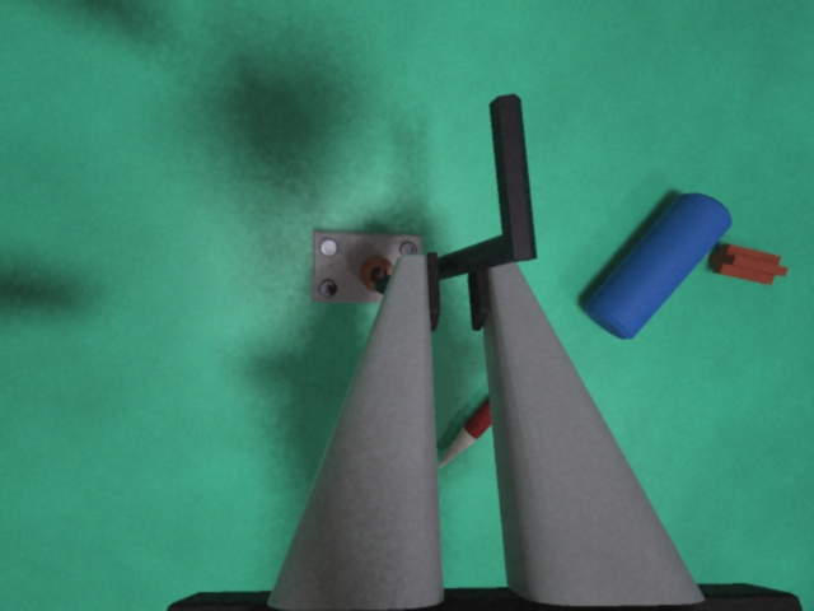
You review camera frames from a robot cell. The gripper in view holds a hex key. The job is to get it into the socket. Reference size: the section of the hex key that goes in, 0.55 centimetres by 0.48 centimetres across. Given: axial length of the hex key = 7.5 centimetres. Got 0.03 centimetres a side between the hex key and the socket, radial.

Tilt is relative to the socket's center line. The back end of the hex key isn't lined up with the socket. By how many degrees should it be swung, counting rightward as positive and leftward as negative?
-12.3°
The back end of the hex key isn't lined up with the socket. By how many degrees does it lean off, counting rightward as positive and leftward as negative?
+12.3°
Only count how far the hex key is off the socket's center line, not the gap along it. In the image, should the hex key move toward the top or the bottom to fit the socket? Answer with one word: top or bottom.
top
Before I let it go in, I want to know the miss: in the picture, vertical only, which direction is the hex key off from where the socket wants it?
Down
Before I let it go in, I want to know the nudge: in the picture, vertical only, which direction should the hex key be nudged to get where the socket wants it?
Up
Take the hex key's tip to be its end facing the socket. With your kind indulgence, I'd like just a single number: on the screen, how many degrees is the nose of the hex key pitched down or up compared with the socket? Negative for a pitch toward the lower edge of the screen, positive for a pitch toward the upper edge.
-14.5°
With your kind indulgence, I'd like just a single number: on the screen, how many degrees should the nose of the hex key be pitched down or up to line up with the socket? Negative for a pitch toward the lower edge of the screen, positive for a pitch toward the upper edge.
+14.5°
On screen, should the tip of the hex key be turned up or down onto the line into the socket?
up
